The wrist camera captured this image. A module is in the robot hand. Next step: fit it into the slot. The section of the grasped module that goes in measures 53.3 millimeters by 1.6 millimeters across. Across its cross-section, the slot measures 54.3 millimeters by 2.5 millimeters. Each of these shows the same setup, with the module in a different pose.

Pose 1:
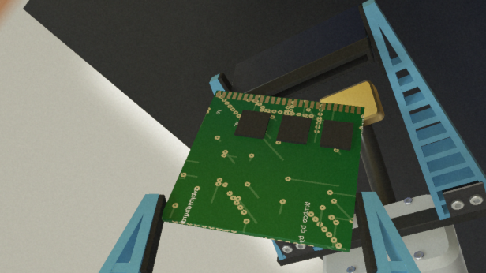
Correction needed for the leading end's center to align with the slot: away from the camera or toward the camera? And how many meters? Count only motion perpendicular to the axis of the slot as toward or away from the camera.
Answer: 0.000 m

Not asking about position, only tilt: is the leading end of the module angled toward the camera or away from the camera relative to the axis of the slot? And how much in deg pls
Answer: Toward, 4°

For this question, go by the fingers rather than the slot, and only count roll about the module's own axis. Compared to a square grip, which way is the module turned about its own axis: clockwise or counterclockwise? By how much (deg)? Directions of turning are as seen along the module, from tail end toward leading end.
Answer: Counterclockwise, 1°

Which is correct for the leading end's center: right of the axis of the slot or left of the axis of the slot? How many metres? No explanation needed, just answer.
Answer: Left, 0.002 m
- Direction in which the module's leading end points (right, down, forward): [0.21, -0.79, 0.58]

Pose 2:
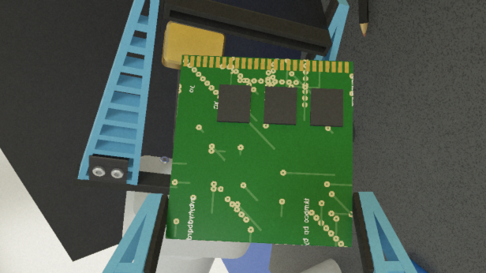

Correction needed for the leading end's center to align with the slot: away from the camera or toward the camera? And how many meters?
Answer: Away, 0.001 m

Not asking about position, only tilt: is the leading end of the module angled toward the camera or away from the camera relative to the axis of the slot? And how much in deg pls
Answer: Toward, 20°

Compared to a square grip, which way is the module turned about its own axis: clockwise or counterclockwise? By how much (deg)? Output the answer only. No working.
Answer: Clockwise, 1°

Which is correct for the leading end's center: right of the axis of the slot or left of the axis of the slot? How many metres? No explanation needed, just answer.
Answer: Right, 0.004 m
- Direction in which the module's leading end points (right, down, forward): [0.05, -0.98, 0.19]

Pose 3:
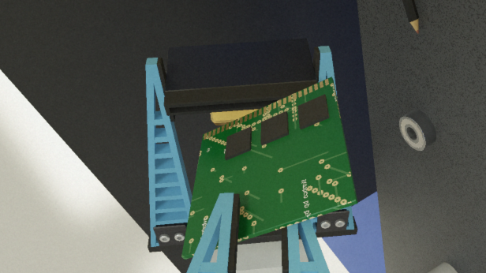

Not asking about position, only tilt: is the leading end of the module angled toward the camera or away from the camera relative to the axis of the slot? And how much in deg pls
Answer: Away, 8°

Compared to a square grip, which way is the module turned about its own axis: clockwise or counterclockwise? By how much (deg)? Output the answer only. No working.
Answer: Counterclockwise, 27°

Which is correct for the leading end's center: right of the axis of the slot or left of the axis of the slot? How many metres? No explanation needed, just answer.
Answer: Right, 0.008 m
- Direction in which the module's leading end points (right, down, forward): [0.01, -0.74, 0.68]

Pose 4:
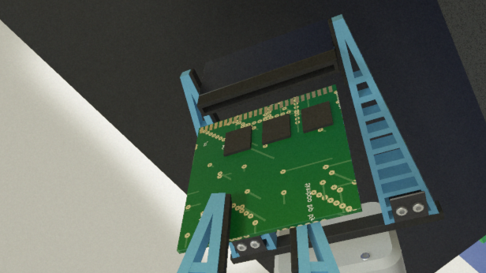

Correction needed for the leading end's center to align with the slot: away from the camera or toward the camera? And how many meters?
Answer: 0.000 m

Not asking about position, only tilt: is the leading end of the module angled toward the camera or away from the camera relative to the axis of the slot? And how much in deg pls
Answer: 0°

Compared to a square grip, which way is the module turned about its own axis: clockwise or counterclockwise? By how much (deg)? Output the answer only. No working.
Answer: Counterclockwise, 20°

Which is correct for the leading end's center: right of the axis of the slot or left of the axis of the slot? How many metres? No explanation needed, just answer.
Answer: 0.000 m
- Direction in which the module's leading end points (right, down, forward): [0.00, -0.74, 0.68]

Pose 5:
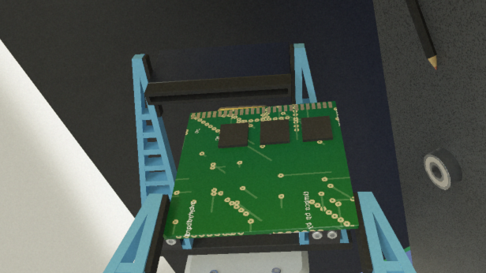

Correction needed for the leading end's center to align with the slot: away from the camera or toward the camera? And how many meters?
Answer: Away, 0.004 m

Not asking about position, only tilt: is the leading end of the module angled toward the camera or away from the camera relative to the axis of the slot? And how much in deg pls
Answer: 0°

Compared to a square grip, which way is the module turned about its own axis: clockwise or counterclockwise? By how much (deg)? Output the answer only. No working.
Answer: Counterclockwise, 5°

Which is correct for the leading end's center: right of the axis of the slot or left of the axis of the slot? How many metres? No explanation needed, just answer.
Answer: Right, 0.017 m
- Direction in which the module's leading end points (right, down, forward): [0.01, -0.74, 0.68]
